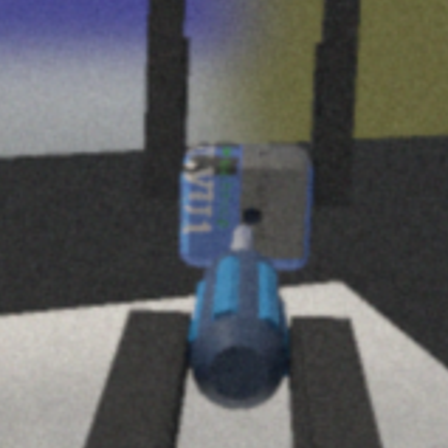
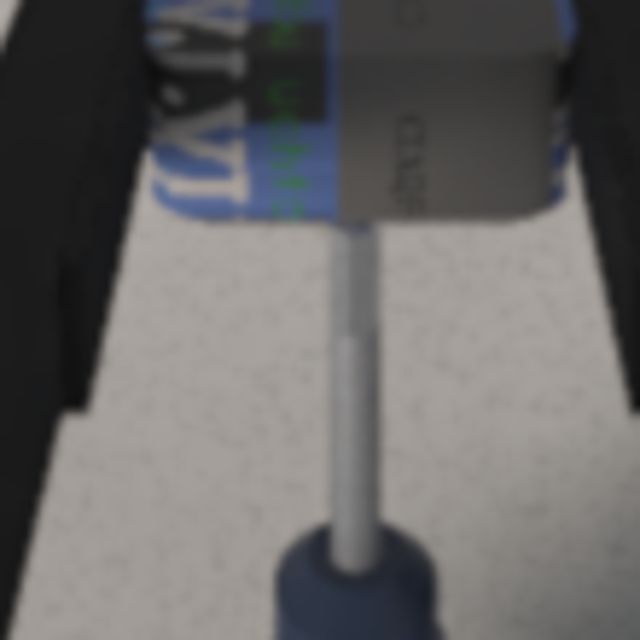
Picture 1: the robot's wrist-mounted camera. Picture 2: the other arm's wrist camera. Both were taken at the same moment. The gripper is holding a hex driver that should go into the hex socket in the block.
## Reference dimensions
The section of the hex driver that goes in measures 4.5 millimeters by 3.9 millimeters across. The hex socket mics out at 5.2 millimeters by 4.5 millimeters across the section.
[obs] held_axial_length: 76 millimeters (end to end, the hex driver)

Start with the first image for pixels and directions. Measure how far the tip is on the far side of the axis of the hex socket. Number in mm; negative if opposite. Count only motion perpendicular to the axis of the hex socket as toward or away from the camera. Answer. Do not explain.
+0.9
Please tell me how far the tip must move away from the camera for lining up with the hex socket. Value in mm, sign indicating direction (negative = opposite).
-0.9
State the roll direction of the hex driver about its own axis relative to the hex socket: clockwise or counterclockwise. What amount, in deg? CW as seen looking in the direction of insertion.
Unclear from this view: somewhere between 1.0° counterclockwise and 38.0° counterclockwise. A closer look or another angle would help.
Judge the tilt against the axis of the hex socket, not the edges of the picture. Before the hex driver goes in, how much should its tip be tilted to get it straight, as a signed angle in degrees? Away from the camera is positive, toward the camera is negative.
-3.4°
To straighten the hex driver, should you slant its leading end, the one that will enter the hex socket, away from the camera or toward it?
toward
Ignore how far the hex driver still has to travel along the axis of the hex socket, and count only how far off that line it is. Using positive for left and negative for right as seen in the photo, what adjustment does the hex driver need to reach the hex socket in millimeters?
-1.8 mm
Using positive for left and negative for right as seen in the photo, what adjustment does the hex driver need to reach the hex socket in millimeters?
-1.8 mm
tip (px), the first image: [243, 233]
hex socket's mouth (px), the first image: [251, 216]
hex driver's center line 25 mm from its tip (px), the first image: [242, 266]
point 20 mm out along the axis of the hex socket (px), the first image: [251, 244]
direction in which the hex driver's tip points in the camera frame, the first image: [0.00, -0.15, 0.99]
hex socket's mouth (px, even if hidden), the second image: [376, 123]
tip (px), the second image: [355, 218]
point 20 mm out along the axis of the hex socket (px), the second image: [376, 323]
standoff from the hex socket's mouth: 10.0 mm
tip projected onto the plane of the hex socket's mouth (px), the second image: [355, 116]
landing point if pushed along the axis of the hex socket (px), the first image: [244, 220]
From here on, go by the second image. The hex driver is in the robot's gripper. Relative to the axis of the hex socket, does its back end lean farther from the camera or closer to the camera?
closer
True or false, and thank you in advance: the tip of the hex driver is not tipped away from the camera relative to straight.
False
